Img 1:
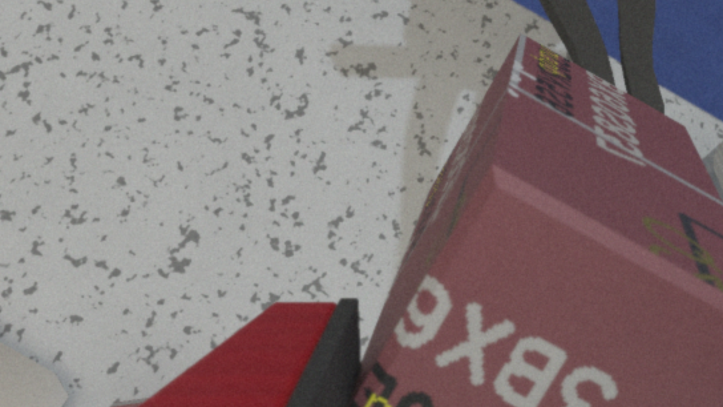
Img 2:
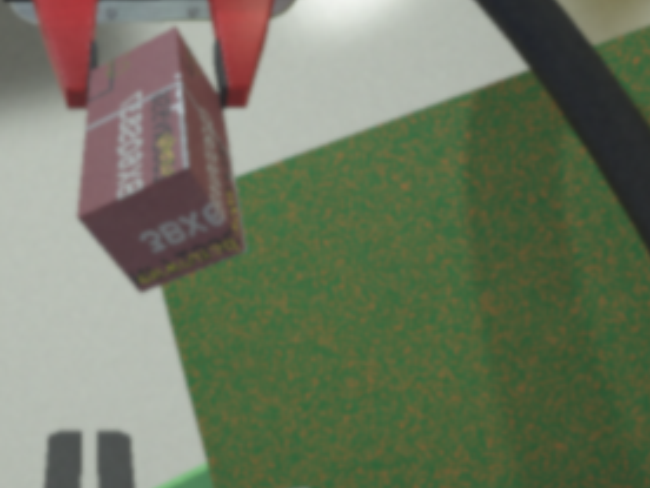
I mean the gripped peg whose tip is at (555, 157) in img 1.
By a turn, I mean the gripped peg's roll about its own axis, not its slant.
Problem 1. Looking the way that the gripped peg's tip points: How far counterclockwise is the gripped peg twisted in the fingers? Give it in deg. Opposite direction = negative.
-30
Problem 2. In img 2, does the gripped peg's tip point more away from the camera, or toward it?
toward
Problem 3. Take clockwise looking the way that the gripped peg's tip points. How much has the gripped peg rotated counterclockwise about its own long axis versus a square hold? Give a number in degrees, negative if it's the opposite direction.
-30
